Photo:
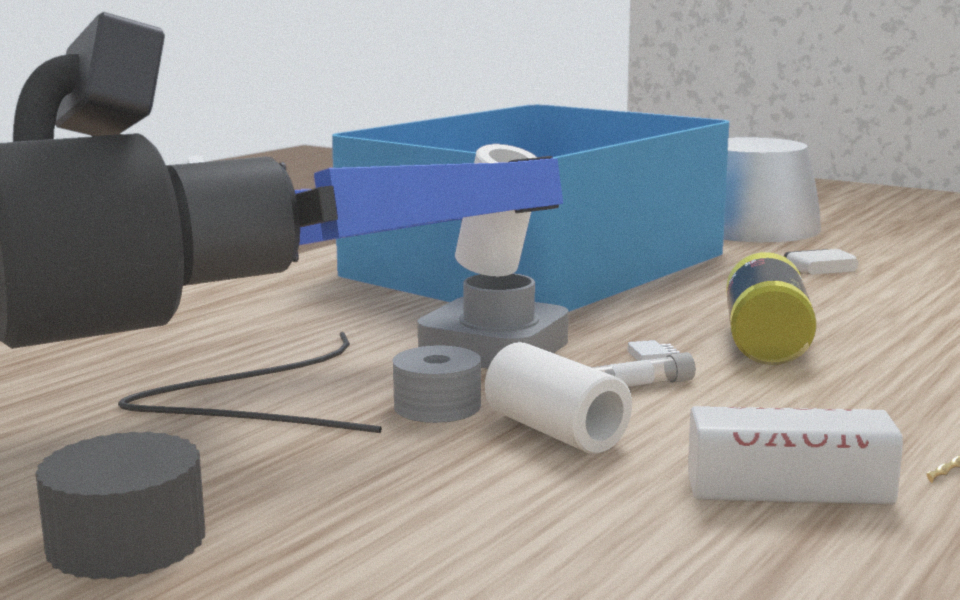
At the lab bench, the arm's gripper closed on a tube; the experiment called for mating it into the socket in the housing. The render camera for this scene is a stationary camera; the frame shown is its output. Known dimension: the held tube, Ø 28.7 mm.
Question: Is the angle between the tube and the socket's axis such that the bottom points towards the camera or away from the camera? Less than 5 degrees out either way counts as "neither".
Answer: away
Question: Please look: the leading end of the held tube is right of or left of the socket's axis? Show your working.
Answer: Bottom at (486, 260), socket at (499, 281)
Gap along the axis ≈ 7.3 mm
Pushed straight in, it lands at (486, 276)
Its miss has a component of 12.4 px left
Scale that way ≈ 2.23 px/mm
Offset = 12.4 / 2.23 = 5.6 mm
Answer: left
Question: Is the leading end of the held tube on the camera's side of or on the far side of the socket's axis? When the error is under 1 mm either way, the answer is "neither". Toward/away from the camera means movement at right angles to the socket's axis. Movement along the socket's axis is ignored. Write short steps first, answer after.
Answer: Bottom at (486, 260), socket at (499, 281)
Gap along the axis ≈ 7.3 mm
Pushed straight in, it lands at (486, 276)
Its miss has a component of 5.4 px away from the camera
Scale that way ≈ 0.57 px/mm
Offset = 5.4 / 0.57 = 9.5 mm
Answer: far side
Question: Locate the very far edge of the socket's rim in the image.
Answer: (498, 273)
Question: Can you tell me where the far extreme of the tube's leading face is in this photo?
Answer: (488, 246)
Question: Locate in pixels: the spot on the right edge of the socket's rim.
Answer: (531, 281)
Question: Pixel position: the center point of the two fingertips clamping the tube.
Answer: (523, 188)
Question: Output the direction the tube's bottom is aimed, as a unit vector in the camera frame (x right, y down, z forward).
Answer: [-0.19, 0.86, 0.48]
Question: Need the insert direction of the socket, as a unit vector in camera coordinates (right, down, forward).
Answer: [0.01, 0.96, 0.27]
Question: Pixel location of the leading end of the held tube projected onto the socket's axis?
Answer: (499, 265)
